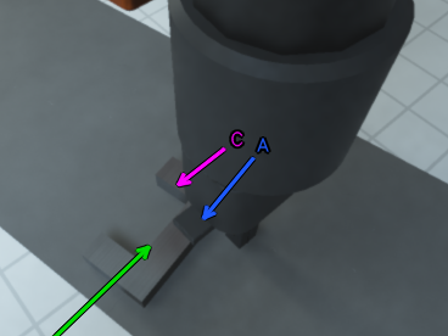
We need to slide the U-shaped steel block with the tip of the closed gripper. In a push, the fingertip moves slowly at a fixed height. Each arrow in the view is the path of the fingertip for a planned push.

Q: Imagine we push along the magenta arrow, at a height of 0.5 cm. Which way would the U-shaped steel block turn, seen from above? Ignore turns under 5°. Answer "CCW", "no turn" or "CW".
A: CCW
